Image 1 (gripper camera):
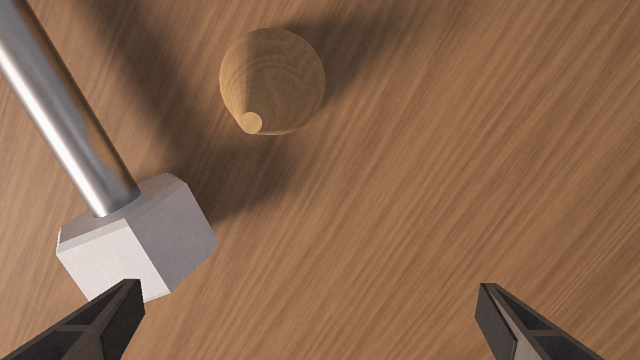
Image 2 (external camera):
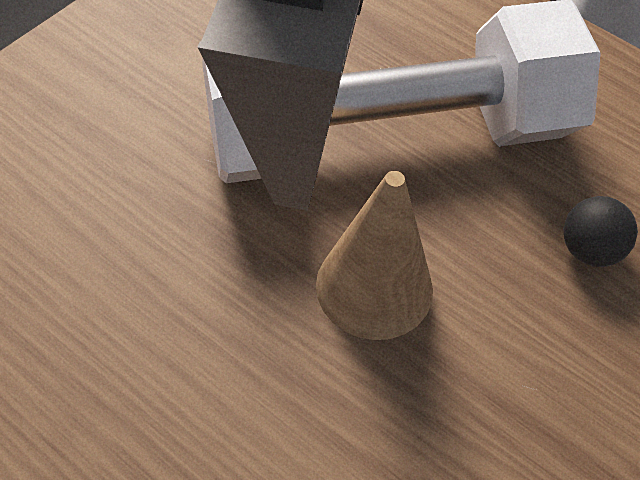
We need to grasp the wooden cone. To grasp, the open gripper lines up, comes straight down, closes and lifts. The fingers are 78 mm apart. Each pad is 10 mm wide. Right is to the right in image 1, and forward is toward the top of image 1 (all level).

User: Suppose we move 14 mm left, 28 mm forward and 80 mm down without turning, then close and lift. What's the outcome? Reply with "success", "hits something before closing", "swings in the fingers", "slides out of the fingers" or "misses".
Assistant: success

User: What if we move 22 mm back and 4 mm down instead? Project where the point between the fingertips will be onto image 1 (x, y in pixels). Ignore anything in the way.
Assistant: (311, 358)

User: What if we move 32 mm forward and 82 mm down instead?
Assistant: (312, 94)
